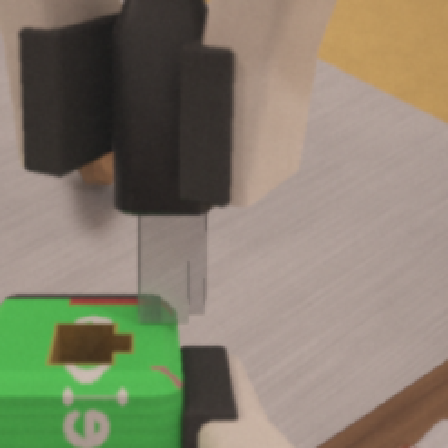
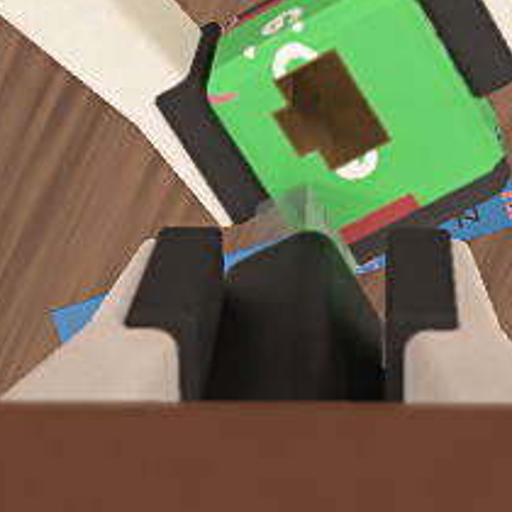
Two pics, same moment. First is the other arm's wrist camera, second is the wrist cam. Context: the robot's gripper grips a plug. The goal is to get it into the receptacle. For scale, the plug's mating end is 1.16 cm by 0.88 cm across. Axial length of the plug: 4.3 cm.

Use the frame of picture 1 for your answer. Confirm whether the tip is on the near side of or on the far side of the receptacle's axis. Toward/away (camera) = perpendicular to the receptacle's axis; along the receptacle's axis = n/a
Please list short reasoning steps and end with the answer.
Picture 1: tip at (163, 308), receptacle at (83, 343)
Picture 2: tip at (306, 232), receptacle at (332, 110)
Let g be the gap along the axis, d the offset away from picture 1's camera, and s the offset to the right in picture 1
s ≈ 10.4 mm
In picture 1 it looks 4.4 mm out along the axis: 0.92 g + 0.39 d - 0.02 s = 4.4
In picture 2 it looks 13.9 mm out along the axis: 0.4 g + 0.78 d + 0.48 s = 13.9
Solving: g = 0.2 mm, d = 11.3 mm
=> far side
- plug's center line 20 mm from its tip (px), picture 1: (164, 163)
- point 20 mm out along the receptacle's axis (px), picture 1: (81, 186)
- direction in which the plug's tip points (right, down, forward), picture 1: [0.00, 0.98, 0.22]
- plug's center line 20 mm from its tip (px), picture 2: (302, 330)
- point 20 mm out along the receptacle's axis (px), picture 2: (332, 193)
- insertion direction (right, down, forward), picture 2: [-0.03, -0.29, 0.96]
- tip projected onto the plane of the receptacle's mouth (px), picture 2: (306, 231)
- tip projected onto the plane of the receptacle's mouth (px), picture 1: (163, 309)
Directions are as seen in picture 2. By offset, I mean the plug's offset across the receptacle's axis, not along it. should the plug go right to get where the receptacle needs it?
yes
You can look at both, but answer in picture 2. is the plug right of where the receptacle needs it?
no
